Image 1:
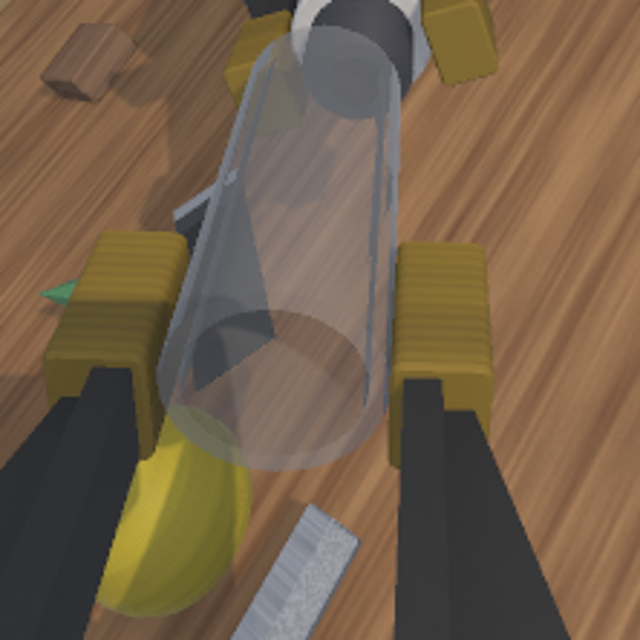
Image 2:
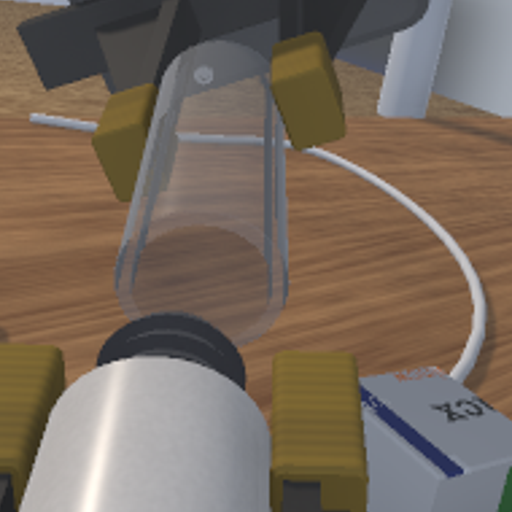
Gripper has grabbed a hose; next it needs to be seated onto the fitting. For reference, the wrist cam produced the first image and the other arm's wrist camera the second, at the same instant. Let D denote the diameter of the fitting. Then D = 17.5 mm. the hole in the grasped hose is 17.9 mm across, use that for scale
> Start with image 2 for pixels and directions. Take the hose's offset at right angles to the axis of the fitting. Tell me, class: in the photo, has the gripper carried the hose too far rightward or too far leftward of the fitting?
It has carried it too far rightward.
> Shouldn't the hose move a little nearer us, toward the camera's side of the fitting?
No
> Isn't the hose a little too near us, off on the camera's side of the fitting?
Yes
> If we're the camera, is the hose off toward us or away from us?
toward us
